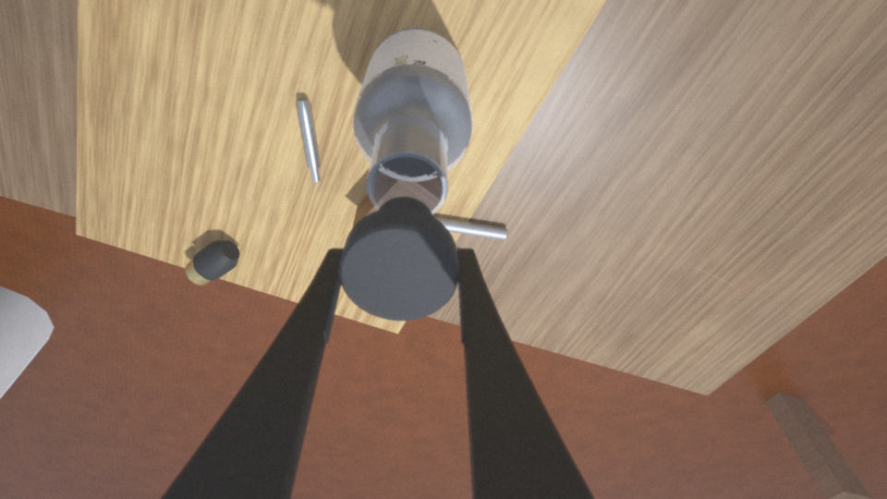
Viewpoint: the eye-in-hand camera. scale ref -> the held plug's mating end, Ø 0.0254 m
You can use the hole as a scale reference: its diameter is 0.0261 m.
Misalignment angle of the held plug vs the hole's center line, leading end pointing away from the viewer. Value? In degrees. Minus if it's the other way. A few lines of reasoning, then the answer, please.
If it were straight, the held plug would be seen about 36° from end-on
It's seen about 30° from end-on
Its tail end leans 36 - 30 = 6° toward the viewer, so its leading end points away from the viewer
Answer: +6

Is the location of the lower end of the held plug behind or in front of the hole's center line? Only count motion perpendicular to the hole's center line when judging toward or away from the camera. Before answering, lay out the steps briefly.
Leading end at (404, 223), hole at (407, 189)
Gap along the axis ≈ 12.6 mm
Pushed straight in, it lands at (406, 203)
Its miss has a component of 14.1 px away from the viewer
Scale that way ≈ 2.31 px/mm
Offset = 14.1 / 2.31 = 6.1 mm
Answer: behind
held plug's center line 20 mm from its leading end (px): (401, 255)
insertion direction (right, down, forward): [0.00, -0.62, 0.79]
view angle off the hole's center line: 32°
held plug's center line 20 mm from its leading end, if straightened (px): (401, 259)
